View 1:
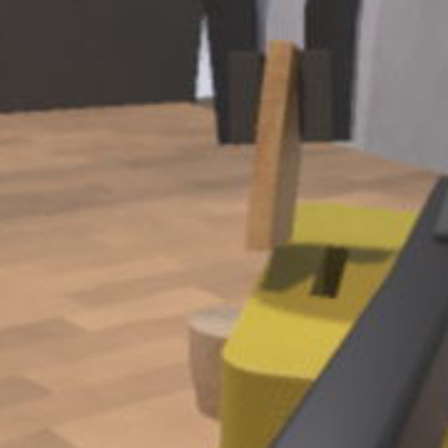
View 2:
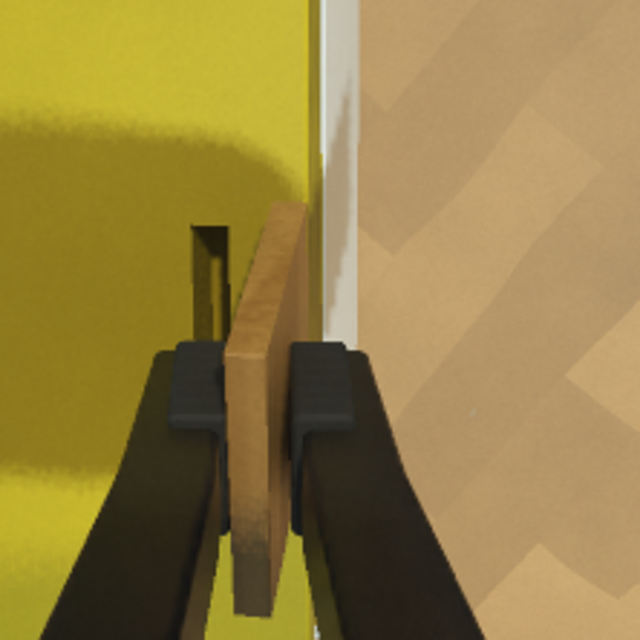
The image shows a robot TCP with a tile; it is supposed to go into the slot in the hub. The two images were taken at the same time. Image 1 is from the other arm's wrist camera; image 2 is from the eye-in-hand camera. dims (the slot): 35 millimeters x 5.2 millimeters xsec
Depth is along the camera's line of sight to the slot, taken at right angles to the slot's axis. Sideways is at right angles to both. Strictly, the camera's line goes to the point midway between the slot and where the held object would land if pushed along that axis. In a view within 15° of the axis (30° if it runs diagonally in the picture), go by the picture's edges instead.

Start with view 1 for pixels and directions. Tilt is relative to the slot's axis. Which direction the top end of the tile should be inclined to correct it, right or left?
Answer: It should be inclined to the left.
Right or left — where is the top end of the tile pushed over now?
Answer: It is pushed over to the right.
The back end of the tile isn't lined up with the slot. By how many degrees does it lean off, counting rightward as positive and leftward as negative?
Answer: +2°
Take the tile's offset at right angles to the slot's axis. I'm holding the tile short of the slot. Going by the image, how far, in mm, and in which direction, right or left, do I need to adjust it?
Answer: 12.2 mm, right
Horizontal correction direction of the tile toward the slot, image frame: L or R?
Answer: R
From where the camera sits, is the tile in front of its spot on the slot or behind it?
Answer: in front
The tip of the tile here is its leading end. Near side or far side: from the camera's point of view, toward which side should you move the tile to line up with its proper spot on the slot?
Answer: Far side
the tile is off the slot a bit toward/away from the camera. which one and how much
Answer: toward, 5.3 mm
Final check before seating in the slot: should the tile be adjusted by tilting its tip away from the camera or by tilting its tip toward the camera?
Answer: It should be adjusted by tilting its tip 11° away from the camera.
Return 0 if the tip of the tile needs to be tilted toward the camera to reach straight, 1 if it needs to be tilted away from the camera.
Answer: 1
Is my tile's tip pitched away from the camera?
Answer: No.
